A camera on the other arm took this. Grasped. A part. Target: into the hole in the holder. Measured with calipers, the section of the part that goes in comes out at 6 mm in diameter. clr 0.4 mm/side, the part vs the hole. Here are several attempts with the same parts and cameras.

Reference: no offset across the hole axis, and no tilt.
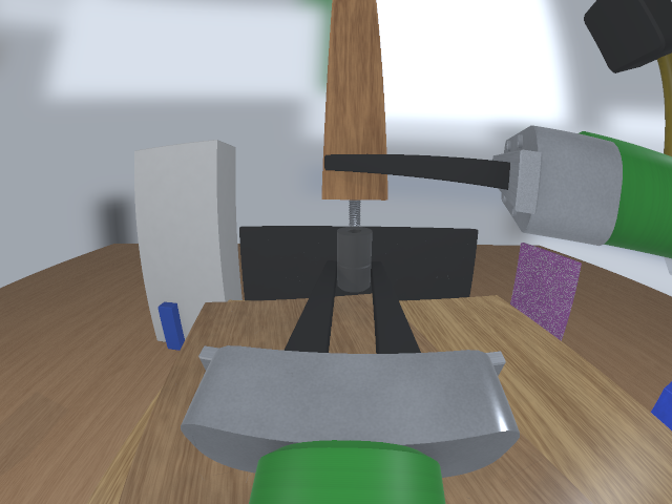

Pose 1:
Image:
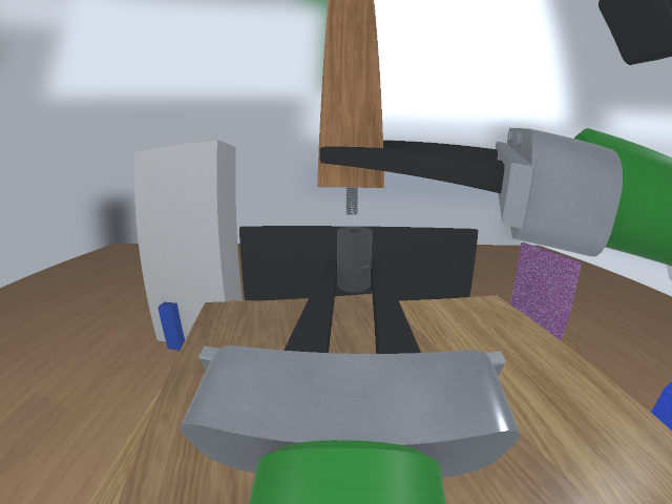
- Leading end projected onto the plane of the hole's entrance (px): (351, 231)
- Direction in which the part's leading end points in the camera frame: [0.00, 0.94, 0.34]

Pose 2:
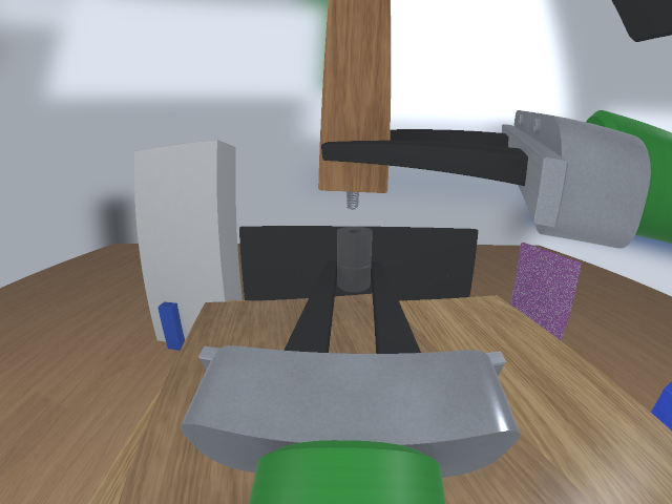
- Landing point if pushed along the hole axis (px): (351, 231)
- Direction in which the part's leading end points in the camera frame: [-0.02, 0.80, 0.60]

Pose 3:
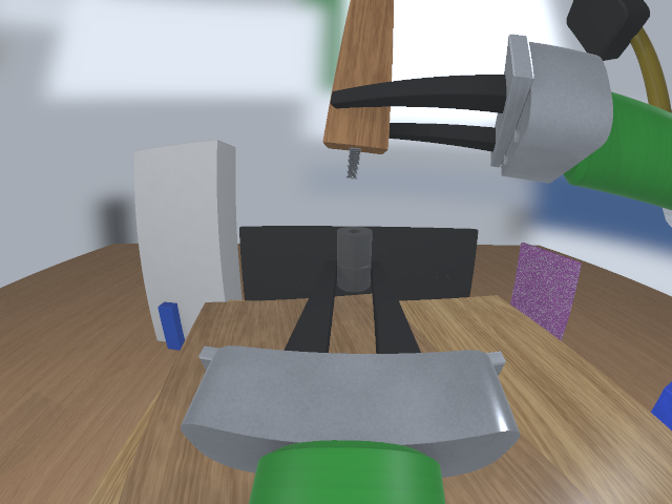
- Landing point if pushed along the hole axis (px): (351, 228)
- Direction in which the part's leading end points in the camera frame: [-0.11, 0.96, 0.25]
